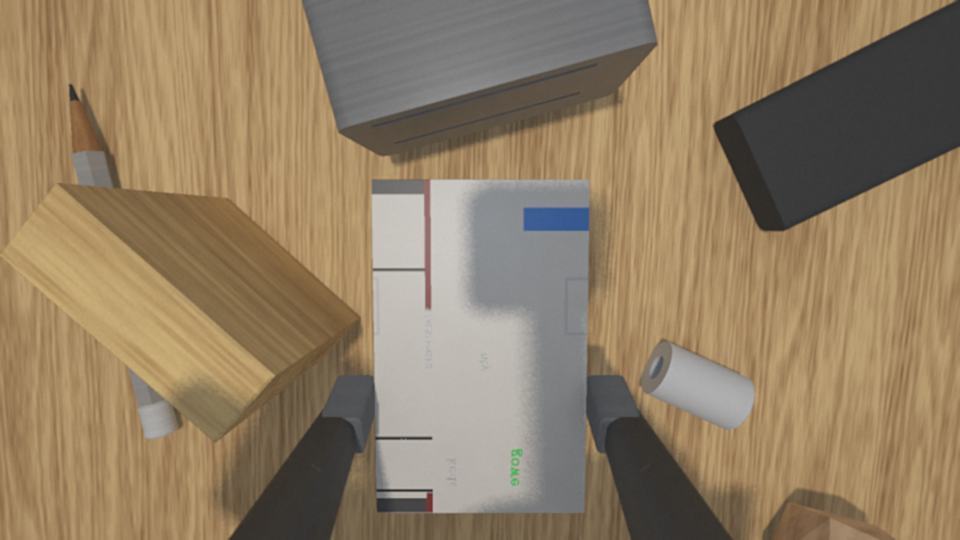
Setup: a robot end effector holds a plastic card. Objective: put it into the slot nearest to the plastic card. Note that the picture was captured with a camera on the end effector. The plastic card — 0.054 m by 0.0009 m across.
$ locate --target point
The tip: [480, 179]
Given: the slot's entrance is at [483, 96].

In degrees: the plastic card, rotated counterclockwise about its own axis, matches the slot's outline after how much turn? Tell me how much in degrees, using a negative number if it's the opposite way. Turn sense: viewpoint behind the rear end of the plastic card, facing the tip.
2
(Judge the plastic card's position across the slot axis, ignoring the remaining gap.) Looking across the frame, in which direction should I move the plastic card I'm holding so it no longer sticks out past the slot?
To the right.
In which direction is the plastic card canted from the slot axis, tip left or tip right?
right
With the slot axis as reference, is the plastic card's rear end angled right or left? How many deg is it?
14° left
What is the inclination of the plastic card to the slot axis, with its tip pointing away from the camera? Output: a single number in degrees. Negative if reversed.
2
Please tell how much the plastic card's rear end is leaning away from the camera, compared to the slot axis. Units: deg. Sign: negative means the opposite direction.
-2
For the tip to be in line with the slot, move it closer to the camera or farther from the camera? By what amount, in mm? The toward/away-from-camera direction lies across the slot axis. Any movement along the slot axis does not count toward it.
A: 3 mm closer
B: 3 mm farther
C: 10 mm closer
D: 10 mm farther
A
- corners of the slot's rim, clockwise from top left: [371, 125], [597, 63], [595, 66], [374, 127]
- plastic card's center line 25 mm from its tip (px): [480, 279]
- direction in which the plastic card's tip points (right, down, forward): [0.00, -1.00, -0.07]
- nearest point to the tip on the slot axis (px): [502, 172]
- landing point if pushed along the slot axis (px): [461, 105]
